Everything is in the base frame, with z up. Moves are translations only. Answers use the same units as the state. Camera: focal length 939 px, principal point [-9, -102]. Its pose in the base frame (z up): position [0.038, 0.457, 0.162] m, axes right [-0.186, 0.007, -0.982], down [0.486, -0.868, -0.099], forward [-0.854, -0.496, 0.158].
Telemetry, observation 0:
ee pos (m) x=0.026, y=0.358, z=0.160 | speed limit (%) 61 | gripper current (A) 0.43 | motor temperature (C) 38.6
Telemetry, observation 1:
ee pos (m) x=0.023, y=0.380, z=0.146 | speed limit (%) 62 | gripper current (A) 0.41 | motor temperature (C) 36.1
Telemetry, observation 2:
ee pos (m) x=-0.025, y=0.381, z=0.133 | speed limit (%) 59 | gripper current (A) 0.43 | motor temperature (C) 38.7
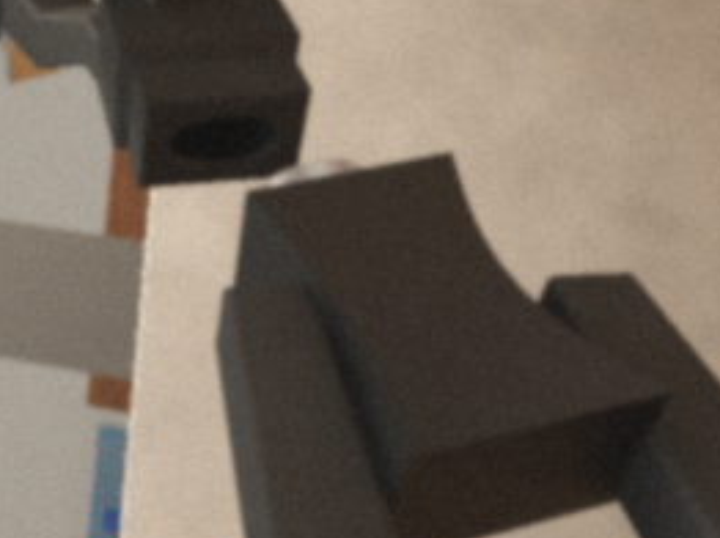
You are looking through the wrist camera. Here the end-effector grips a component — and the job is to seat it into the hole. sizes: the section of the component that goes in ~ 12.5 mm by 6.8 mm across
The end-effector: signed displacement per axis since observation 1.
x=-0.048, y=0.001, z=-0.013
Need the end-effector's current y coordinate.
0.381 m
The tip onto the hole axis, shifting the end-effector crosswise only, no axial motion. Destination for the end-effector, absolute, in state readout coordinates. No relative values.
x=-0.024, y=0.375, z=0.138
